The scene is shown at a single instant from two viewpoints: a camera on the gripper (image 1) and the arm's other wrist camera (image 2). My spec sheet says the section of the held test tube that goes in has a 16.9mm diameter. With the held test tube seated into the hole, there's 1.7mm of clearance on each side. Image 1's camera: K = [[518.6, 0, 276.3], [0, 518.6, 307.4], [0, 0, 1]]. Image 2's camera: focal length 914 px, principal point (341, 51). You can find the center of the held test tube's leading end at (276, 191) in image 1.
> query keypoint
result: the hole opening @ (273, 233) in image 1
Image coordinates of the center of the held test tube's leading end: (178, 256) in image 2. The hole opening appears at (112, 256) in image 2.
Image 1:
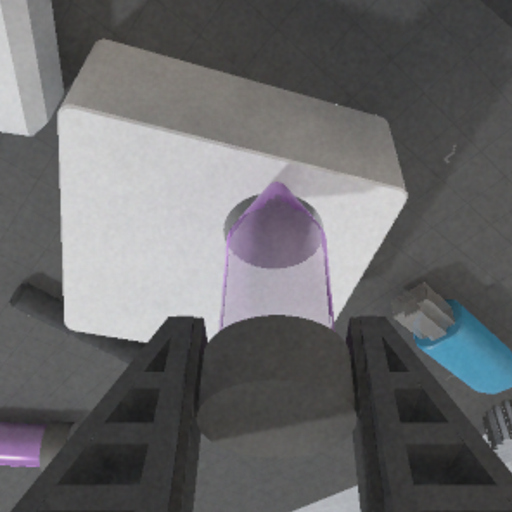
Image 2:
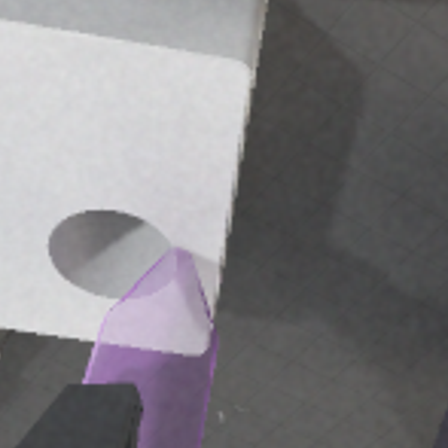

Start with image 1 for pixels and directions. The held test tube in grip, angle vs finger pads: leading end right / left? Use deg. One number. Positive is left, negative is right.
0.0
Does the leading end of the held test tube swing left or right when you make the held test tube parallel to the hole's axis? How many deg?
0.0 degrees
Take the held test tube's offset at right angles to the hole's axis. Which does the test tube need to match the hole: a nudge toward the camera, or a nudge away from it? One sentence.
It needs a nudge away from the camera.
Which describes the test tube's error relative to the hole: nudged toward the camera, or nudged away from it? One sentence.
It's nudged toward the camera.
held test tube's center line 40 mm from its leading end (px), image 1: (276, 369)
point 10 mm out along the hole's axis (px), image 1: (273, 268)
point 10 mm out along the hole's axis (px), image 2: (96, 306)
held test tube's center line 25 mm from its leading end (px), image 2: (145, 396)
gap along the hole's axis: 0.2 mm
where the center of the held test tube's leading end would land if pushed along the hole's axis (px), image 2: (178, 256)
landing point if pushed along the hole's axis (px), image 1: (276, 190)
